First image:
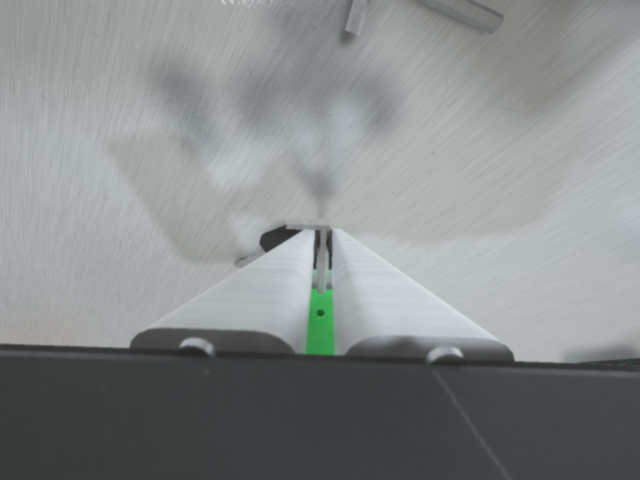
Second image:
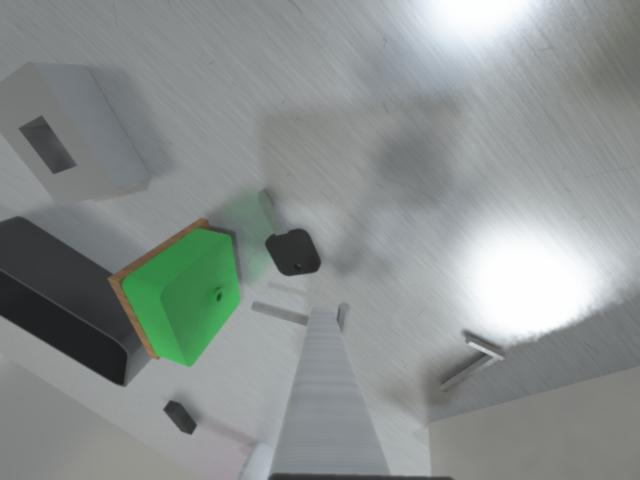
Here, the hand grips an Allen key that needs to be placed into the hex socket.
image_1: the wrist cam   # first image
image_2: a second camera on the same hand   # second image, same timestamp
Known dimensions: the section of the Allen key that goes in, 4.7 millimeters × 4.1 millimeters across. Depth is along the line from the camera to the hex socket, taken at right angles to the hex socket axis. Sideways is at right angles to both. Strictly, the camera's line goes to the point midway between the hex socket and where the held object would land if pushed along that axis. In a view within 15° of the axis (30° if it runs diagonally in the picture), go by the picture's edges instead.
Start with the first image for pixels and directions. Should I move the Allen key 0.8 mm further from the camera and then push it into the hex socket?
No. That move goes the wrong way. Move the Allen key 0.8 mm nearer to the camera. Then push it straight in.
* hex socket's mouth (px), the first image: [320, 312]
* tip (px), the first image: [321, 291]
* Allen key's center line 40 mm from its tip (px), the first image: [323, 228]
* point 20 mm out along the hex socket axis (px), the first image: [321, 289]
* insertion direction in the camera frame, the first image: [-0.02, 0.76, 0.64]
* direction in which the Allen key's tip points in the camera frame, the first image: [-0.02, 0.76, 0.64]
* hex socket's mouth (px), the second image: [219, 296]
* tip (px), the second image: [253, 305]
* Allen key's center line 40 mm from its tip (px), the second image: [335, 328]
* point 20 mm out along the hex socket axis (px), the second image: [257, 307]
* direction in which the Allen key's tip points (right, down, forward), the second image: [-0.96, -0.21, 0.20]
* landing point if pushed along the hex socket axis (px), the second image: [220, 295]
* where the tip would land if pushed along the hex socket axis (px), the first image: [320, 311]
